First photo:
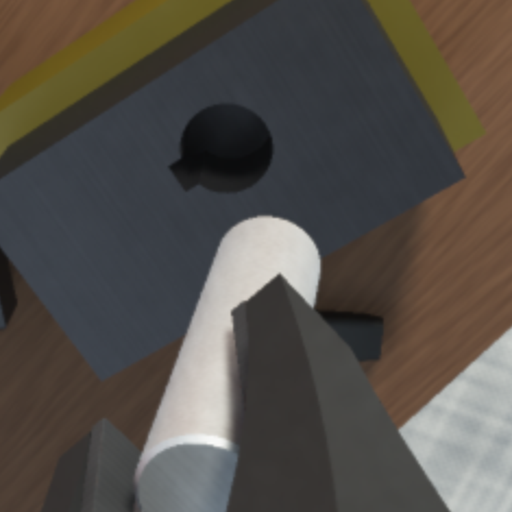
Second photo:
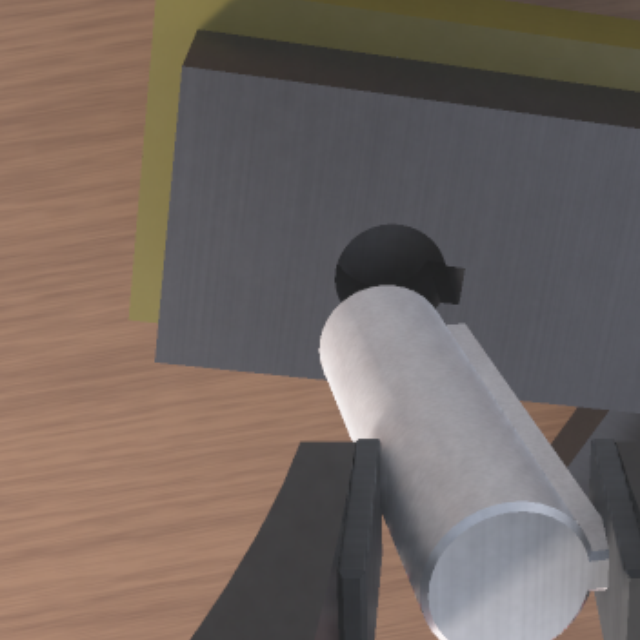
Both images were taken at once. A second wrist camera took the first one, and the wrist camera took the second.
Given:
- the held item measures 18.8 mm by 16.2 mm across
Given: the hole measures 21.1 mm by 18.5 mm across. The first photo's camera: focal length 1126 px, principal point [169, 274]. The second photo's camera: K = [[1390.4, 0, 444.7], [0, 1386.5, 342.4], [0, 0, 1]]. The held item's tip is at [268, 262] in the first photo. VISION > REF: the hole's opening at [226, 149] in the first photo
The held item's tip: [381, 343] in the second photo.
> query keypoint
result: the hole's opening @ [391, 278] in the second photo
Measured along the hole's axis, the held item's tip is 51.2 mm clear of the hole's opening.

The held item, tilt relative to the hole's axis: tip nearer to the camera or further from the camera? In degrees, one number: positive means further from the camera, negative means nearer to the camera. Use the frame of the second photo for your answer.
-3
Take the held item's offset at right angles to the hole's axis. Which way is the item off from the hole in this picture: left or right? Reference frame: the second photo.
left
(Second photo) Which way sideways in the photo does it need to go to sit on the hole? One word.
right
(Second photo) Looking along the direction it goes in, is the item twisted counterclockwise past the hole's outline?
Yes.
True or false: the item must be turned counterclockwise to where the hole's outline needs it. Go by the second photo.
False
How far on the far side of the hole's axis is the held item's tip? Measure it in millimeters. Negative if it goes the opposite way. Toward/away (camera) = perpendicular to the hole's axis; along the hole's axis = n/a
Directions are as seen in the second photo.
-8.7
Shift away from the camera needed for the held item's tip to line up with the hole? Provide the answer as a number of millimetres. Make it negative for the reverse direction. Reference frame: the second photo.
8.7
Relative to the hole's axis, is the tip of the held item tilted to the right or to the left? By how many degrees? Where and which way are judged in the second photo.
7° left
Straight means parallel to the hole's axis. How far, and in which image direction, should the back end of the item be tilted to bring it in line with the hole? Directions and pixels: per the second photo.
7° to the left
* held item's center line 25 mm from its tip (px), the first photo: [246, 343]
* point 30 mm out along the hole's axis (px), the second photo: [405, 342]
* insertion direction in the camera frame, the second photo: [-0.11, -0.35, 0.93]
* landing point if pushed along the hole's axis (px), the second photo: [361, 232]
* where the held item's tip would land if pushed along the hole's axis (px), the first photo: [270, 163]
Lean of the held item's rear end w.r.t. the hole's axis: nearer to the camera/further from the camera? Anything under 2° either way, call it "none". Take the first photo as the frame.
further
